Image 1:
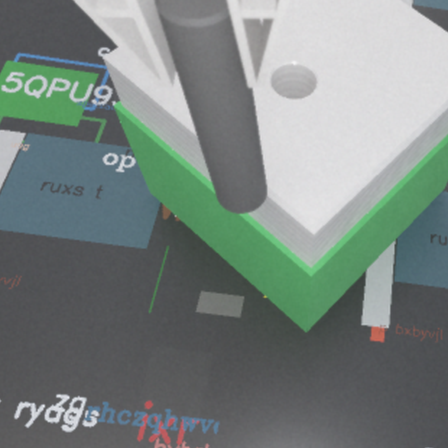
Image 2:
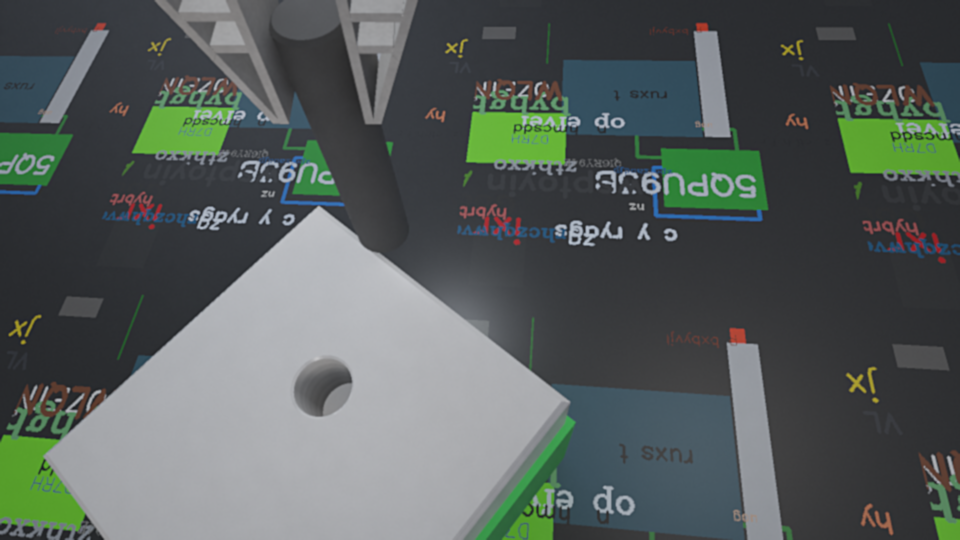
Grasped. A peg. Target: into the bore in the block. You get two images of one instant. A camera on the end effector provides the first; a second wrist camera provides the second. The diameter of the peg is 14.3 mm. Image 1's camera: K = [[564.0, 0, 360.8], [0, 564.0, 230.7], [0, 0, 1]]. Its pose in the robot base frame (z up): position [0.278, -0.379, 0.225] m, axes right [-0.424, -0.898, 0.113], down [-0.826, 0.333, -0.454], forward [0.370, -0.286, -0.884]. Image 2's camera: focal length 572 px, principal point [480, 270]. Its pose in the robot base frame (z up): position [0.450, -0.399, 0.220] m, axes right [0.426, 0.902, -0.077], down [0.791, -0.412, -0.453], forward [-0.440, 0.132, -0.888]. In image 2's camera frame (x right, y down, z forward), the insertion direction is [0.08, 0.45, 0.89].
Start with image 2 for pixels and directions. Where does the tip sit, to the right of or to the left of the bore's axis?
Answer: Right
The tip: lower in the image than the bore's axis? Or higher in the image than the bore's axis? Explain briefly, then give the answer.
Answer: Tip at [384, 232], bore at [322, 386]
Gap along the axis ≈ 0.4 mm
Pushed straight in, it lands at [384, 233]
Its miss has a component of 152.1 px toward the top of the picture
Scale that way ≈ 3.52 px/mm
Offset = 152.1 / 3.52 = 43.2 mm
Answer: Higher
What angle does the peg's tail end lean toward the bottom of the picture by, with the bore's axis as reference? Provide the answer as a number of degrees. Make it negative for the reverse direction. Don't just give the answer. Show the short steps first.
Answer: Tip at [384, 232]
50 mm back along its center line: [337, 99]
If it were straight, that would be at [327, 104]
The difference has a component of 5.0 px toward the top of the picture
At about 3.82 px/mm, that's 5.0 / 3.82 = 1.3 mm
Its tail end leans asin(1.3 / 50) = 1° that way, so its tip points toward the bottom of the picture
Answer: -1
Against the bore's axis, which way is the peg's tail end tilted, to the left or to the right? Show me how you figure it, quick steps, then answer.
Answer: Tip at [384, 232]
50 mm back along its center line: [337, 99]
If it were straight, that would be at [327, 104]
The difference has a component of 9.2 px to the right
At about 4.88 px/mm, that's 9.2 / 4.88 = 1.9 mm
Its tail end leans asin(1.9 / 50) = 2° that way, so its tip points to the left
Answer: Right
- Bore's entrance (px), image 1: [294, 79]
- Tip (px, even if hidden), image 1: [242, 192]
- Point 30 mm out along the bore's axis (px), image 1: [294, 4]
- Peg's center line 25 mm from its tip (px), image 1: [230, 141]
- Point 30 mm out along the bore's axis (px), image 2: [273, 345]
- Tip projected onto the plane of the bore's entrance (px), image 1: [242, 193]
